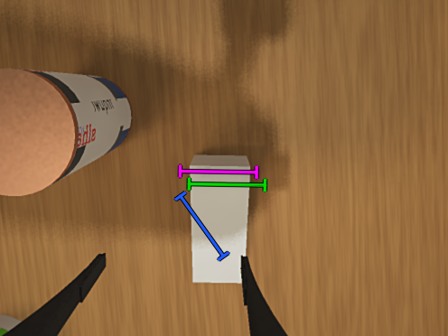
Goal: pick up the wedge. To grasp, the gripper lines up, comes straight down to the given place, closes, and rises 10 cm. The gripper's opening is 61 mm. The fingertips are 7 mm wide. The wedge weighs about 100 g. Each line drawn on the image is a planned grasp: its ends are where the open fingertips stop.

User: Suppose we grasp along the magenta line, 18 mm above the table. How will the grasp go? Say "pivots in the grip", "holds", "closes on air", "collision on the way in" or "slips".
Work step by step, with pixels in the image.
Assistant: Open fingertips: (180, 171) and (256, 172)
Way in: clear.
The fingers overlap it by 23 mm from their tips.
Width at the pads: 43 mm
Once gripped, the pads press on it head-on.
Weight: about 100 g
Center of mass: (219, 206), 29 mm horizontally from the middle of where it's gripped
The pads can hold that.
Answer: holds
